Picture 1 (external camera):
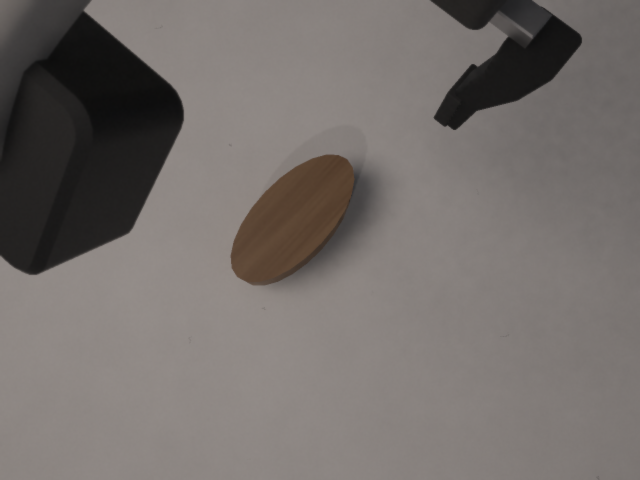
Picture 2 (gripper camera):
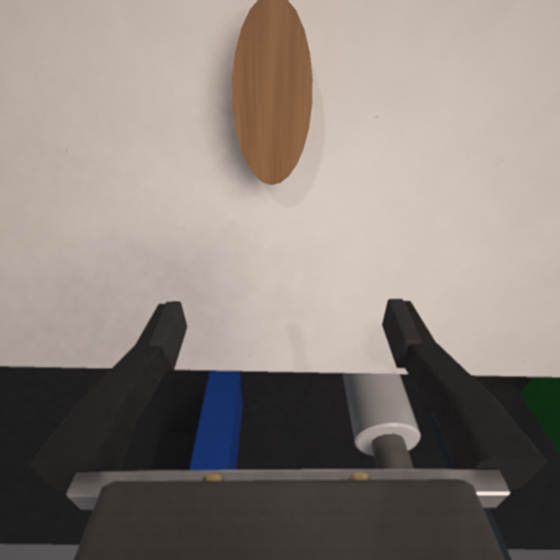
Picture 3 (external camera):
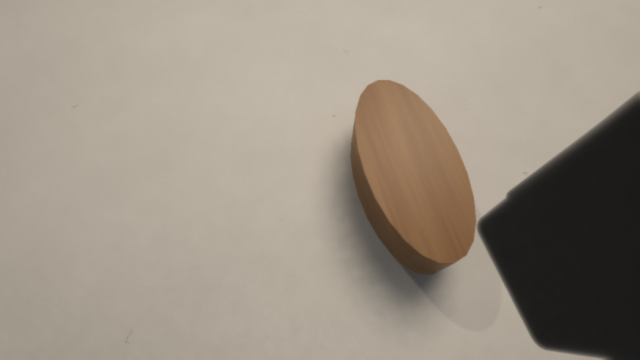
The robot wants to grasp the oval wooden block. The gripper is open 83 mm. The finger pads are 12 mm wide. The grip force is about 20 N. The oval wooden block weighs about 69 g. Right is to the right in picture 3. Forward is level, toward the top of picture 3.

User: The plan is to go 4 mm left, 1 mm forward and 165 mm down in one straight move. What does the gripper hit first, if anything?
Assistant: The table
